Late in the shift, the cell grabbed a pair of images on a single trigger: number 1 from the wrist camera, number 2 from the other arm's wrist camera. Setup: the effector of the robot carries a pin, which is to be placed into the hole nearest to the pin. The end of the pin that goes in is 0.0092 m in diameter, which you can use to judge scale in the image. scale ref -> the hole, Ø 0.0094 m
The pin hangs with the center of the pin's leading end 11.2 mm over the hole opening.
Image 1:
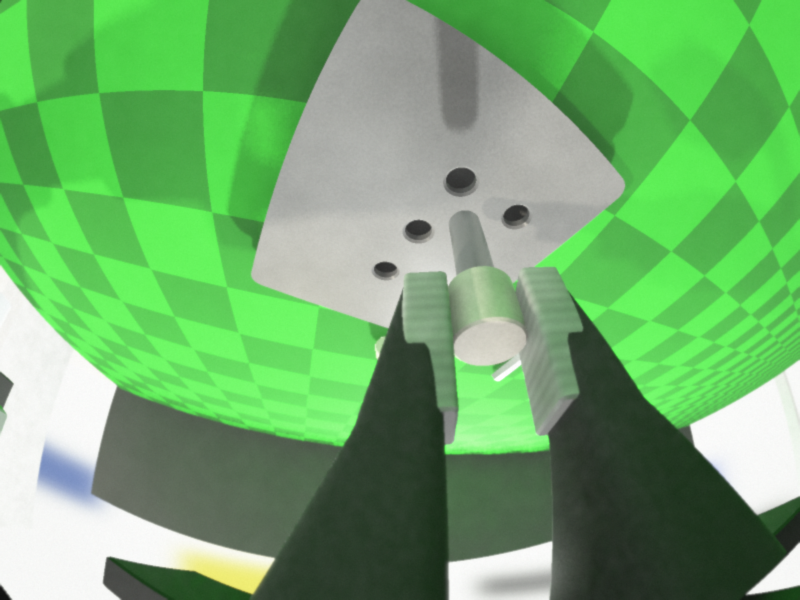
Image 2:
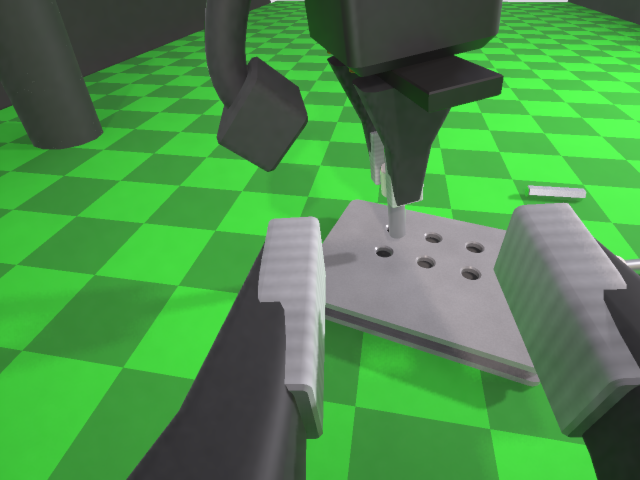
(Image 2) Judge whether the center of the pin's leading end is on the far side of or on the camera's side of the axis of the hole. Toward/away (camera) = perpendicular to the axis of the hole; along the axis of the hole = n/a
far side

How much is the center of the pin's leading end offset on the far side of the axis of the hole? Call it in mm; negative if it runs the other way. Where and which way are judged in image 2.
2.7

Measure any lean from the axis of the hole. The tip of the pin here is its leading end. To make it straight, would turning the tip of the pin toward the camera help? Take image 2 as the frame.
Yes

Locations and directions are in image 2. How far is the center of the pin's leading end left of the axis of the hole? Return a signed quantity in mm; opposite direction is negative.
-6.3

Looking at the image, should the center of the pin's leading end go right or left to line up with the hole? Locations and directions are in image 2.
left

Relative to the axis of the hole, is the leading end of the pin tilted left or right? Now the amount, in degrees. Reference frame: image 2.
right, 8 degrees

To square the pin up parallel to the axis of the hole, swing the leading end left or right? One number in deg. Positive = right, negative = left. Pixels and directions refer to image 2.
-8
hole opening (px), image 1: (461, 182)
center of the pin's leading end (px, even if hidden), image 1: (464, 222)
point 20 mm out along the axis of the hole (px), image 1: (470, 223)
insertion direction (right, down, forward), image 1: [0.02, -0.79, 0.61]
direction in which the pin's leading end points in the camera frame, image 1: [0.02, -0.69, 0.72]
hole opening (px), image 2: (383, 251)
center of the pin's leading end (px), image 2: (397, 234)
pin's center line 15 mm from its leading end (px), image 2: (396, 213)
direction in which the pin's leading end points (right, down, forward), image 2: [0.16, 0.76, 0.63]
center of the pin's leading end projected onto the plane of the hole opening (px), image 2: (395, 249)
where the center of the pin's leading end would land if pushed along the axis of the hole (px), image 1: (459, 200)
